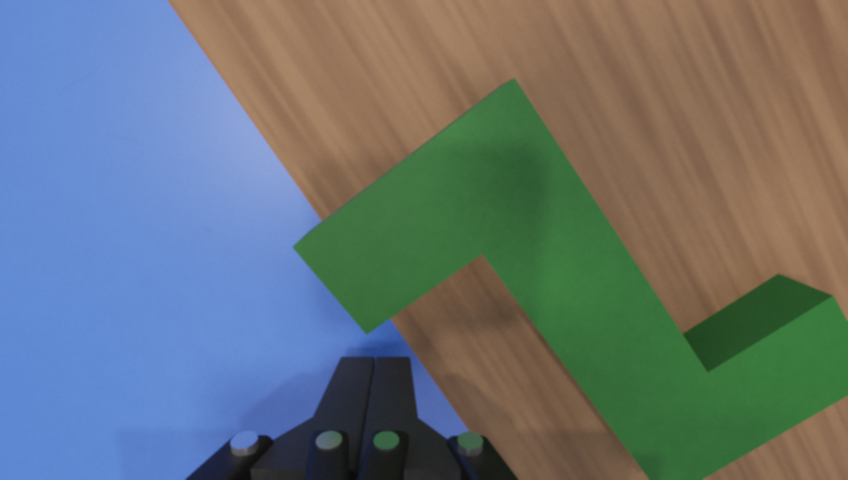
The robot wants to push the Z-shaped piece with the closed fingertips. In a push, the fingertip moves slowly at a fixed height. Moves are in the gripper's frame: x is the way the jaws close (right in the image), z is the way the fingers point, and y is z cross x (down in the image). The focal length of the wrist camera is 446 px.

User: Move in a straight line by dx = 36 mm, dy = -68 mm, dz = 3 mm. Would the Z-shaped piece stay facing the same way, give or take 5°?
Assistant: No.
